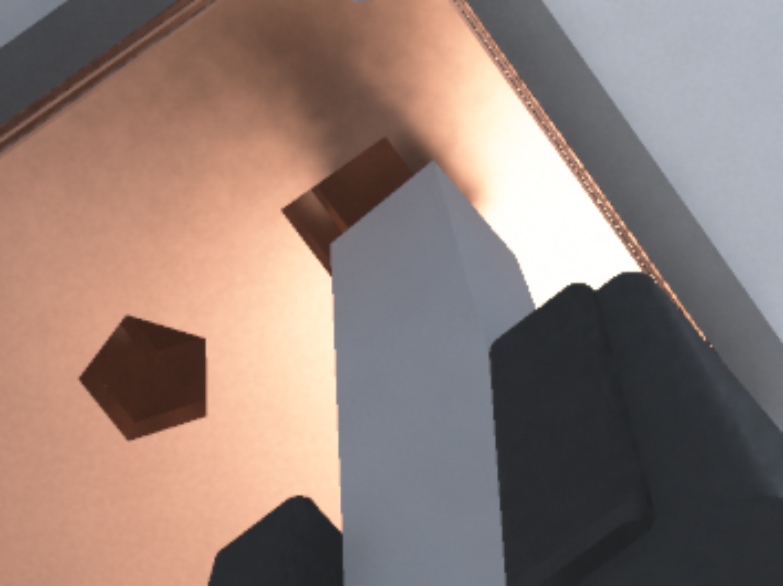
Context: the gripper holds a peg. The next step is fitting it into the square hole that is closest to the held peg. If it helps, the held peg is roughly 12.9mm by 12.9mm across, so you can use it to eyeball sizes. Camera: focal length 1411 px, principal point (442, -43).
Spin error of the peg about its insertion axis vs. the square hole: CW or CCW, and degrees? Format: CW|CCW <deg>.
CCW 4.3

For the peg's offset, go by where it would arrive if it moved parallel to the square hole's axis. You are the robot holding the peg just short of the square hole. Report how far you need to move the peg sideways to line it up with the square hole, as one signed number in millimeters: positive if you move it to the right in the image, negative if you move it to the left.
-5 mm

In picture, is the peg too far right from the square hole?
Yes

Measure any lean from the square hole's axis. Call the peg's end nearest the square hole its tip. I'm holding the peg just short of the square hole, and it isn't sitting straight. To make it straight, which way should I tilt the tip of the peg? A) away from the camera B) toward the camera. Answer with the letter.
A
